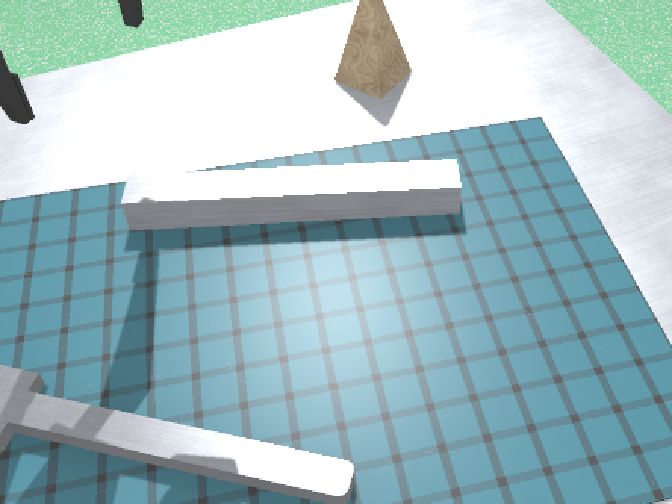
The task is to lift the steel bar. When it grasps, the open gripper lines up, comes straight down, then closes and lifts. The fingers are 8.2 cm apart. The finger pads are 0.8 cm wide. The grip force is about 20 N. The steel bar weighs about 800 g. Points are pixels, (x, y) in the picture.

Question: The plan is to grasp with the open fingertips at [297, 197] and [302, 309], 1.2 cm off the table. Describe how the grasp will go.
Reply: A finger hits the steel bar on the way in.
